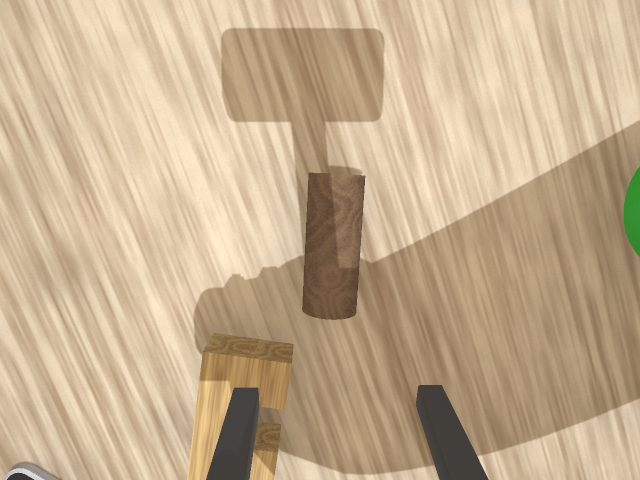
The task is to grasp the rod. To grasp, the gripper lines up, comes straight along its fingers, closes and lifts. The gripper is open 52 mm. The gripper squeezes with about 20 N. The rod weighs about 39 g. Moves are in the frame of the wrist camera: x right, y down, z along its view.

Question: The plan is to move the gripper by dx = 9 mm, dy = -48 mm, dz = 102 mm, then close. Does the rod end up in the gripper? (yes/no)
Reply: yes

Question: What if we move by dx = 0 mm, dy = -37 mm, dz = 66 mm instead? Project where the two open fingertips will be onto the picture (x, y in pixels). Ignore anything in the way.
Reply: (279, 269) and (385, 268)

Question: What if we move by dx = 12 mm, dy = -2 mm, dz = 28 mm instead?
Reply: (300, 366) and (431, 364)

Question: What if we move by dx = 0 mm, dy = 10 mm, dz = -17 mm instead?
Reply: (249, 455) and (431, 452)

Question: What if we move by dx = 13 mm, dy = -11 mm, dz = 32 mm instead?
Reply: (303, 341) and (431, 340)

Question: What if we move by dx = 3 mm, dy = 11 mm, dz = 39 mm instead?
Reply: (279, 389) and (401, 387)

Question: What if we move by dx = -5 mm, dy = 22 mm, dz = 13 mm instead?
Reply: (251, 447) and (395, 444)

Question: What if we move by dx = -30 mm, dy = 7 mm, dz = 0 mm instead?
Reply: (168, 420) and (327, 417)
